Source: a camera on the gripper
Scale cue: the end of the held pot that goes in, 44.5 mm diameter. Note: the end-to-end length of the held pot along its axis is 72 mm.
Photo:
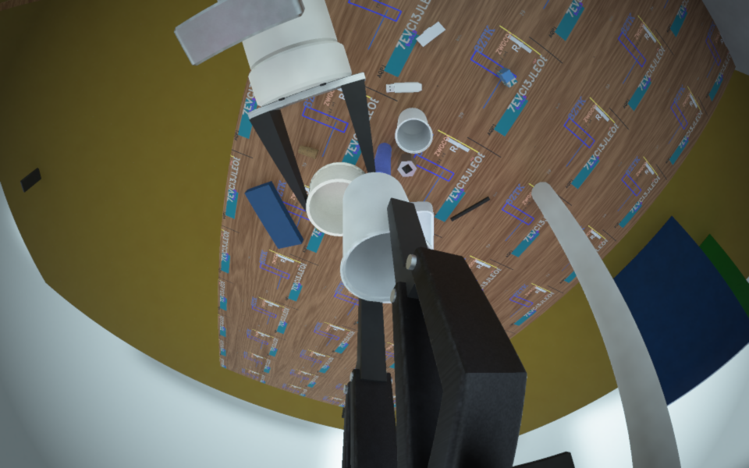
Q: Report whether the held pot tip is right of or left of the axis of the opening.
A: Right

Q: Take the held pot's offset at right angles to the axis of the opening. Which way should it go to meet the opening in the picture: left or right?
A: Left

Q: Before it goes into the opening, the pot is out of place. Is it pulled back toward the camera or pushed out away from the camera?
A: Pulled back

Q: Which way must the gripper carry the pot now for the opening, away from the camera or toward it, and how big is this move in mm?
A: Away from the camera, 20.4 mm.

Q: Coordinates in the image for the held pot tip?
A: (374, 200)

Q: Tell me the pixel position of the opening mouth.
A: (339, 209)

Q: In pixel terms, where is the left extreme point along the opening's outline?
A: (309, 209)

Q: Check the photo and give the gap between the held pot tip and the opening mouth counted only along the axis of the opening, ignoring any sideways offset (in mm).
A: 23.4 mm

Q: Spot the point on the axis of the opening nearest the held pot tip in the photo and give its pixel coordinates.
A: (337, 225)

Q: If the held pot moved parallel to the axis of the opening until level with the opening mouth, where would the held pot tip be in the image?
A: (372, 186)

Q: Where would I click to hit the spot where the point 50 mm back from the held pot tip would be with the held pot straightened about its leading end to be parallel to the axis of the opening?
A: (379, 243)
